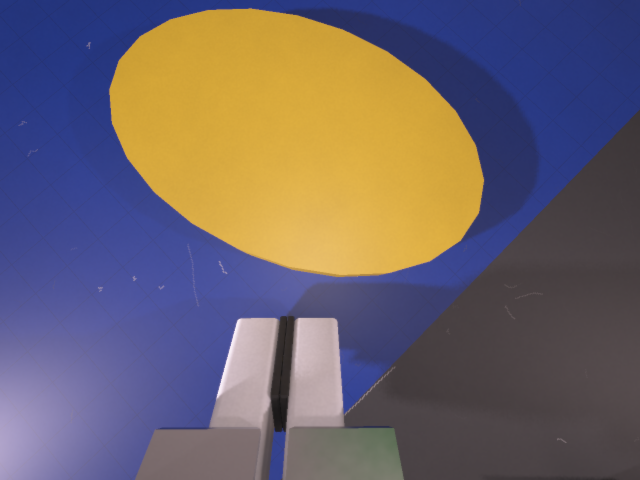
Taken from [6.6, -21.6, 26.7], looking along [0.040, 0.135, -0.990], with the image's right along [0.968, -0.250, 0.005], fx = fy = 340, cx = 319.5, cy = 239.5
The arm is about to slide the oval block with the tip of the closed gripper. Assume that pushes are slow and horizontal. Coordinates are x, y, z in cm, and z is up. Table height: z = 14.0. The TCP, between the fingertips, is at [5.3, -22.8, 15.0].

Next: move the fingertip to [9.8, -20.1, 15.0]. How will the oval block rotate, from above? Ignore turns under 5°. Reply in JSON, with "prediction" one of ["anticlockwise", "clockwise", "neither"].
{"prediction": "anticlockwise"}
